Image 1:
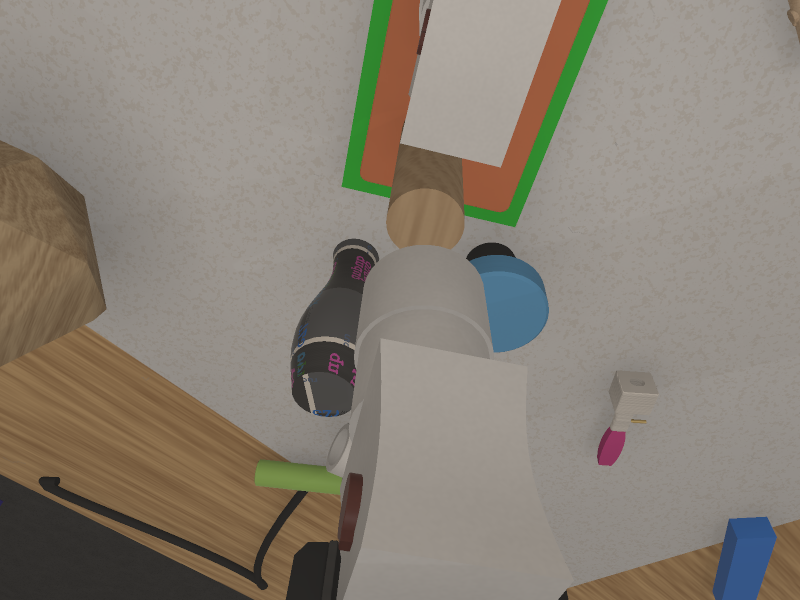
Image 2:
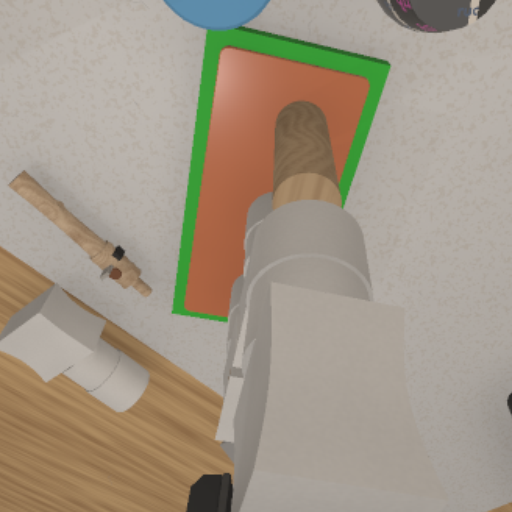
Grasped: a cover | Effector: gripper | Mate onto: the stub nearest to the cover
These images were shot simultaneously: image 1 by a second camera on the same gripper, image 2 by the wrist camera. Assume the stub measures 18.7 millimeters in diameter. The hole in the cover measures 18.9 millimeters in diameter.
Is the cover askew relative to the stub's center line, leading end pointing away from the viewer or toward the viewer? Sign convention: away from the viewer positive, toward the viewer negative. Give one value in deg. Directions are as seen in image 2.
-1
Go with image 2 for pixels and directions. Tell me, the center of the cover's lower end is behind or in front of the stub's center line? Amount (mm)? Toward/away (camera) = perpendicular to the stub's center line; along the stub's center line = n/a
in front, 2.9 mm
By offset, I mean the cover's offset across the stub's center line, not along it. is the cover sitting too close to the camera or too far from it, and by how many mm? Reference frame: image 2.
too close to the camera, 2.9 mm
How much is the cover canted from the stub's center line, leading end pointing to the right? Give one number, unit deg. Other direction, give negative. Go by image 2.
2
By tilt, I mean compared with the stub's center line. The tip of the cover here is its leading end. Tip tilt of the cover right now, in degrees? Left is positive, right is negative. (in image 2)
-2°
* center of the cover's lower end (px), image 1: [423, 296]
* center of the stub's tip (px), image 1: [425, 224]
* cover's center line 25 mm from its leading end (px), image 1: [423, 382]
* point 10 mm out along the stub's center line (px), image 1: [423, 246]
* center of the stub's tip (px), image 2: [306, 204]
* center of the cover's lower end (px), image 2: [309, 246]
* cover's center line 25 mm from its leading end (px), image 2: [309, 323]
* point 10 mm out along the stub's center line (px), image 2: [308, 223]
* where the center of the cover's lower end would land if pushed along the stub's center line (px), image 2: [305, 195]
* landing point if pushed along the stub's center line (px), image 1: [427, 234]
